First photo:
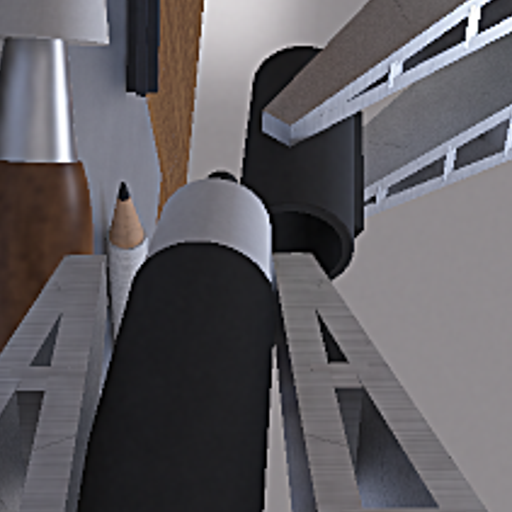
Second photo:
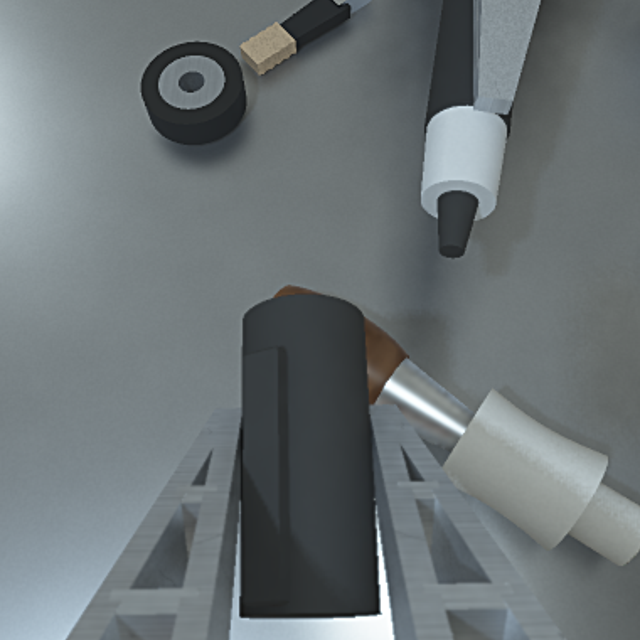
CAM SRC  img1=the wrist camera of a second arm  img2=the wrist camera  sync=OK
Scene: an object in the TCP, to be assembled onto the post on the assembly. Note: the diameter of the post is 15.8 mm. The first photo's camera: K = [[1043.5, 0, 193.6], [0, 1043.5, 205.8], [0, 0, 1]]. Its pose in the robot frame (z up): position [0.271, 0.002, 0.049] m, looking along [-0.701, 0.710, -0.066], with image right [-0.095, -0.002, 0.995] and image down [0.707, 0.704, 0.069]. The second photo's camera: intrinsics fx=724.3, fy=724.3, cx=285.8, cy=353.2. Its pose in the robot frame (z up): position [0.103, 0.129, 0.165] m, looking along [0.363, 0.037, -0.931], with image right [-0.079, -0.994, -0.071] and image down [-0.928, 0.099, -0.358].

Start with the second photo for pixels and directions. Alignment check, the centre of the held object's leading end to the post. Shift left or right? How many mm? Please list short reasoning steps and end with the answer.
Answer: Leading end at (303, 320), post at (451, 251)
Gap along the axis ≈ 23.1 mm
Pushed straight on, it lands at (326, 203)
Its miss has a component of 131.3 px left
Scale that way ≈ 5.51 px/mm
Offset = 131.3 / 5.51 = 23.8 mm
Answer: right, 23.8 mm

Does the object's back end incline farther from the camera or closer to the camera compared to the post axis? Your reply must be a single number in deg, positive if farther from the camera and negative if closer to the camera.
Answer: -1

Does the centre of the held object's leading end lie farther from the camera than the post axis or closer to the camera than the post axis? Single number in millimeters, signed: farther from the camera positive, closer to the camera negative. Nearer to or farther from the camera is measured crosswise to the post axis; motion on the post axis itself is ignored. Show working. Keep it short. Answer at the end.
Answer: The second photo: leading end at (303, 320), post at (451, 251)
The first photo: leading end at (292, 248), post at (221, 185)
Let g be the gap along the axis, d the offset away from the second photo's camera, and s the offset to the right in the second photo
s ≈ -23.8 mm
In the second photo it looks 13.4 mm out along the axis: 0.86 g + 0.5 d + 0.05 s = 13.4
In the first photo it looks 13.4 mm across the axis (right is positive): -0.99 d - 0.12 s = 13.4
Solving: g = 23.2 mm, d = -10.7 mm
Answer: -10.7

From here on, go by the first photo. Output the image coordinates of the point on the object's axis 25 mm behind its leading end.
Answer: (298, 155)

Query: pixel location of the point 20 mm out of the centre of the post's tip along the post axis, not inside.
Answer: (232, 123)

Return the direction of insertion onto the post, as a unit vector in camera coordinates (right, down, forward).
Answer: [-0.10, 0.50, -0.86]

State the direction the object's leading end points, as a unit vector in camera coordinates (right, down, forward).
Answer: [-0.11, 0.66, -0.74]

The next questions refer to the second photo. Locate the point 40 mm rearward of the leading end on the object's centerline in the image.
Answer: (309, 569)

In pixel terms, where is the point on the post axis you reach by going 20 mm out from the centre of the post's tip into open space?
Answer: (439, 349)

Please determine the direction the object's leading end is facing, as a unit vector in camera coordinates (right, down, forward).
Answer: [-0.01, -0.93, 0.38]

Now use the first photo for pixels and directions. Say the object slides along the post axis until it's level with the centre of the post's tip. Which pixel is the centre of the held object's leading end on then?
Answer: (289, 330)
